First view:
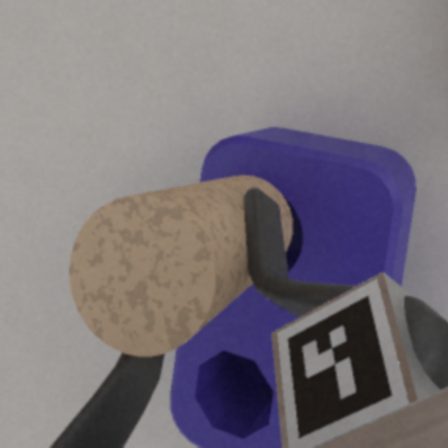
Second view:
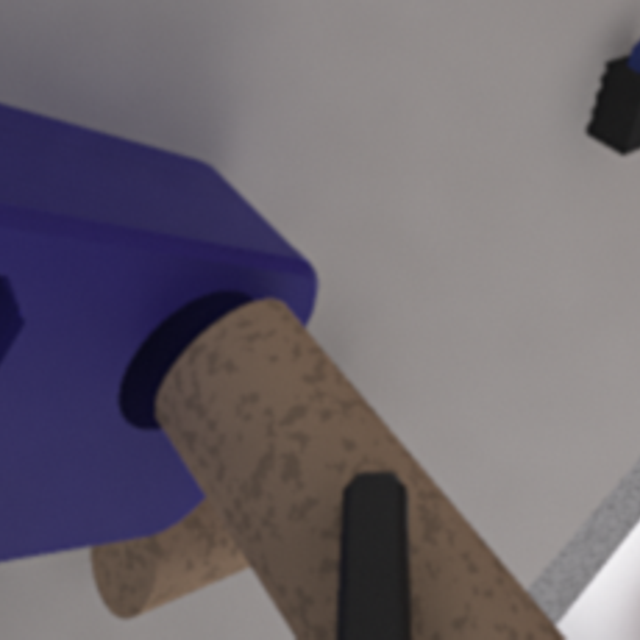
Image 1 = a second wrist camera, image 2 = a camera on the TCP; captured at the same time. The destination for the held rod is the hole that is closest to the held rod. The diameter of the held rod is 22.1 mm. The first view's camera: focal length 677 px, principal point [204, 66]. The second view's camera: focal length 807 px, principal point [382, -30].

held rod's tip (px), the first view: [244, 223]
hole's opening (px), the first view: [256, 233]
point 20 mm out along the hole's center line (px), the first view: [225, 253]
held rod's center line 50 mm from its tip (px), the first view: [172, 258]
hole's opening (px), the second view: [194, 359]
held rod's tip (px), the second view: [226, 363]
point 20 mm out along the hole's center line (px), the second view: [273, 466]
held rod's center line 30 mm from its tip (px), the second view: [364, 550]
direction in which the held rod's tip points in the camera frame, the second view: [-0.66, -0.46, 0.59]
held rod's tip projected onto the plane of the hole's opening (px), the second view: [214, 347]
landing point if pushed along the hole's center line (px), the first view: [249, 220]
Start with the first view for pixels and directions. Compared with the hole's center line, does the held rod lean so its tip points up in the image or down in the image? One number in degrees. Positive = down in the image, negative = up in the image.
5
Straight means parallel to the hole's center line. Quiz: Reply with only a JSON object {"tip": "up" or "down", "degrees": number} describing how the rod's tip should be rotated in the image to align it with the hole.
{"tip": "up", "degrees": 5}
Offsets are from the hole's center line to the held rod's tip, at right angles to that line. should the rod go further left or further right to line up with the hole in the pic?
further right
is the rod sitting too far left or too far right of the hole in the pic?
too far left
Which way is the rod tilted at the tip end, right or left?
Left
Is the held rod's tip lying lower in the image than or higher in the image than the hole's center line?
higher
